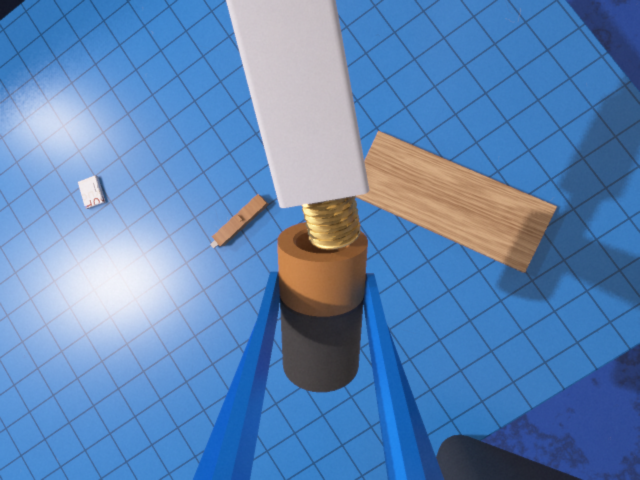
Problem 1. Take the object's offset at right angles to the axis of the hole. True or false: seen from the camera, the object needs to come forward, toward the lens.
False

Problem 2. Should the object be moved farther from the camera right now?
Yes

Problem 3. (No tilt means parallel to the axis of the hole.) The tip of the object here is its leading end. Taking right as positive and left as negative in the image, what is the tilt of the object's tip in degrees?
12°

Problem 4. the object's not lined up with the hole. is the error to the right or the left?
to the right

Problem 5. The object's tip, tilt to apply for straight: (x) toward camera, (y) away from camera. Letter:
x

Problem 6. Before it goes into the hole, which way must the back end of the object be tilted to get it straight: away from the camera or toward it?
The back end must be tilted 8° away from the camera.
